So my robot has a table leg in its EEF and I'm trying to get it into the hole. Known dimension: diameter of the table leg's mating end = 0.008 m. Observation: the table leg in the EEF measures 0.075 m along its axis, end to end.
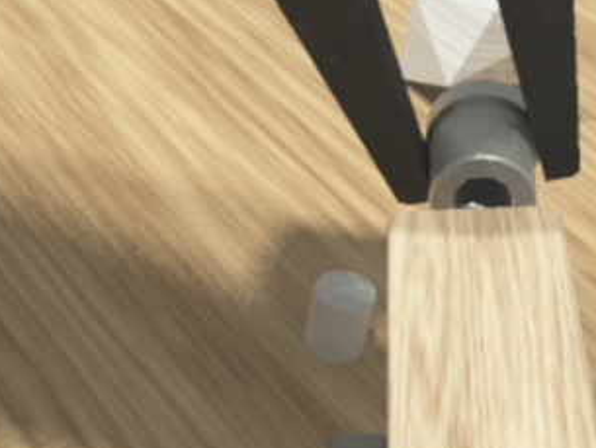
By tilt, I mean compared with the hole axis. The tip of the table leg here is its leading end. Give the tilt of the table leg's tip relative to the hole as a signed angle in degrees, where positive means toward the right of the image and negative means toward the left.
-3°

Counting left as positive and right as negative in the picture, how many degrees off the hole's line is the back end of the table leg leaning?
-3°
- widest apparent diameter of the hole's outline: 58 px
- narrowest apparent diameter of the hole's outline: 48 px
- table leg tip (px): (471, 224)
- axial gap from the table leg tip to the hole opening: 5 mm
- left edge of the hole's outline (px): (453, 202)
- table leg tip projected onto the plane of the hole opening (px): (472, 206)
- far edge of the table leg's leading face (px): (471, 245)
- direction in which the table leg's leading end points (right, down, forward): [-0.05, -0.46, 0.89]
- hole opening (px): (482, 202)

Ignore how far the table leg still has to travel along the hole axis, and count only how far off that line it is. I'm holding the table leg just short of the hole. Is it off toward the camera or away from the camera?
It's off away from the camera.

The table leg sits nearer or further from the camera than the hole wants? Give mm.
Further, 1 mm.

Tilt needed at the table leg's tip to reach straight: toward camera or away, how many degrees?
Toward, 3°

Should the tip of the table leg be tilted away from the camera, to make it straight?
No
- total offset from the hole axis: 2 mm
